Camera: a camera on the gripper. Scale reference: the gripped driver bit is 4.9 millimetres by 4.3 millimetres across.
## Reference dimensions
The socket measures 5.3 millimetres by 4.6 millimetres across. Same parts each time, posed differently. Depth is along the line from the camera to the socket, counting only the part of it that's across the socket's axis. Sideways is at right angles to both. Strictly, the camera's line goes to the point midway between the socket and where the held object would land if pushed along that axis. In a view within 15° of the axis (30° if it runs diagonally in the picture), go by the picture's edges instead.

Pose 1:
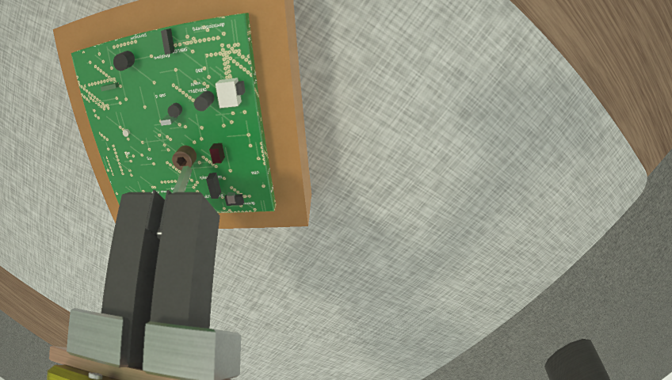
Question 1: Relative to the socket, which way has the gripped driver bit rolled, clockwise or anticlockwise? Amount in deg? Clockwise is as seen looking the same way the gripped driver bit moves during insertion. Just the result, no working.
anticlockwise, 2°
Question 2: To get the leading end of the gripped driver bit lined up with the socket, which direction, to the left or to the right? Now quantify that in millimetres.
left, 4 mm
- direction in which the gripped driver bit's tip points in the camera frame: [-0.04, -0.68, 0.73]

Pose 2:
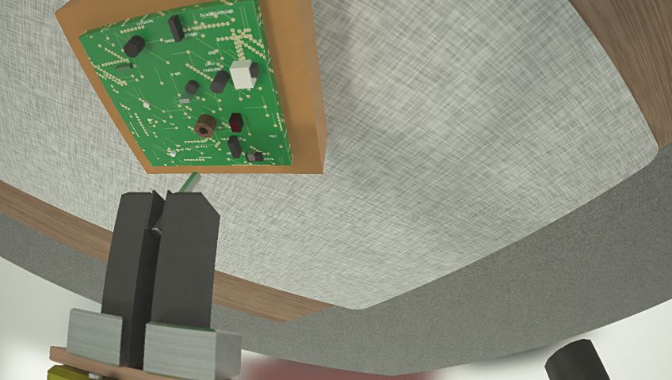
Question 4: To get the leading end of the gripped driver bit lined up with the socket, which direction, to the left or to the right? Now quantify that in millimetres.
left, 5 mm
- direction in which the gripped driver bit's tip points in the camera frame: [0.09, -0.57, 0.82]

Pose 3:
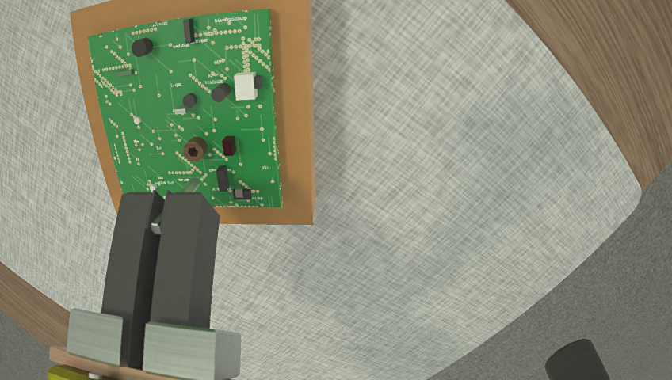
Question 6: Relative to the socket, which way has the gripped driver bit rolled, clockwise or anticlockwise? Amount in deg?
0°
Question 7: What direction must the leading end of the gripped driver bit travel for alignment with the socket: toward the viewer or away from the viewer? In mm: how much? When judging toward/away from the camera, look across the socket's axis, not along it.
toward, 6 mm
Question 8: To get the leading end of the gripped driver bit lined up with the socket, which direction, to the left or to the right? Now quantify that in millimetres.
left, 9 mm
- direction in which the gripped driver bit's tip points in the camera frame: [0.05, -0.46, 0.89]

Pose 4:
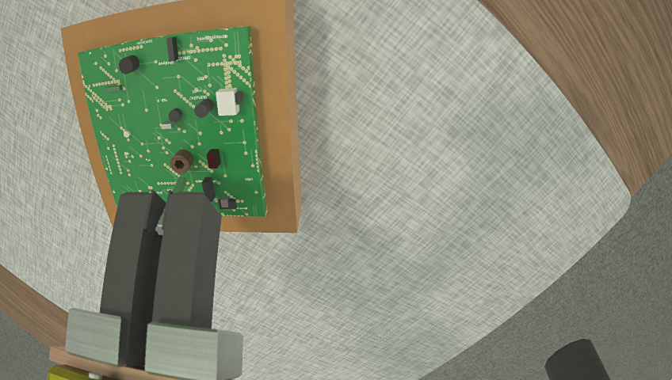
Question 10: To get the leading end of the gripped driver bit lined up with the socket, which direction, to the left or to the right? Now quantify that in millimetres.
left, 5 mm
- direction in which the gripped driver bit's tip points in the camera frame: [-0.17, -0.49, 0.85]

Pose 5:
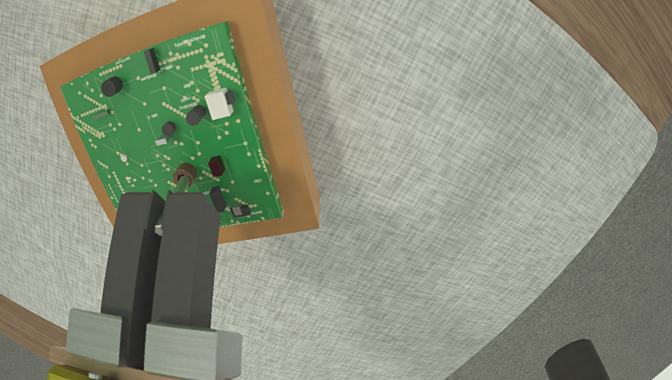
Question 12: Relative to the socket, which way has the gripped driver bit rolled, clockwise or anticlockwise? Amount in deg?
clockwise, 3°
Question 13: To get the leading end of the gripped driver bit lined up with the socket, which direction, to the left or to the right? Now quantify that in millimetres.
left, 1 mm
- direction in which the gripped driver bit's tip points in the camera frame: [-0.12, -0.50, 0.86]

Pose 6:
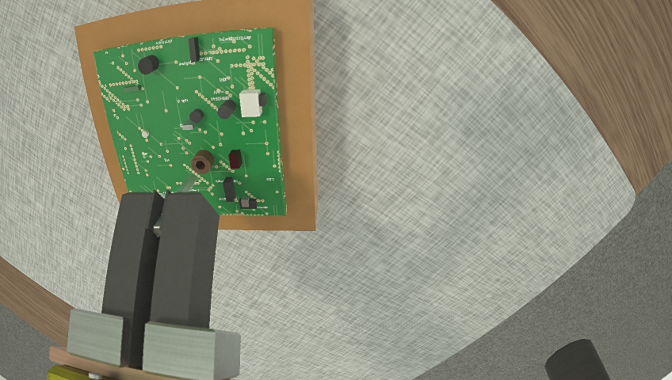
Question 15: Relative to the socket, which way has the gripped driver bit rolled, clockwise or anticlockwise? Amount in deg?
0°
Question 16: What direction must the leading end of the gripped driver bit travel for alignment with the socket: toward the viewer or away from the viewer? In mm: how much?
0 mm
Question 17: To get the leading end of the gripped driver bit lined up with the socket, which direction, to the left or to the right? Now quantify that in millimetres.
0 mm
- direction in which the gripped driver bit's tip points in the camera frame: [0.00, -0.53, 0.85]

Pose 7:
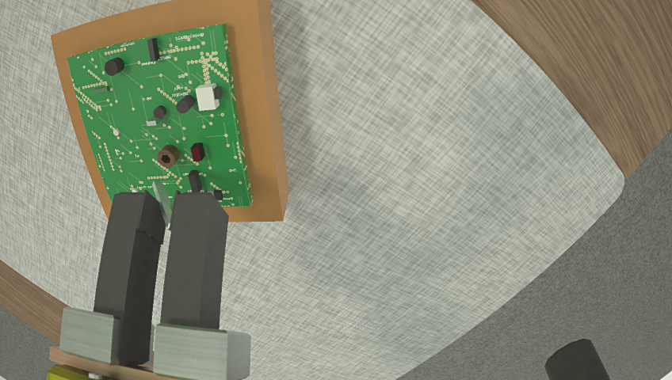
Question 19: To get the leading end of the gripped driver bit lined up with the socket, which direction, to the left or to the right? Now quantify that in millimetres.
left, 4 mm
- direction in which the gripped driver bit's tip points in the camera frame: [-0.57, -0.43, 0.70]
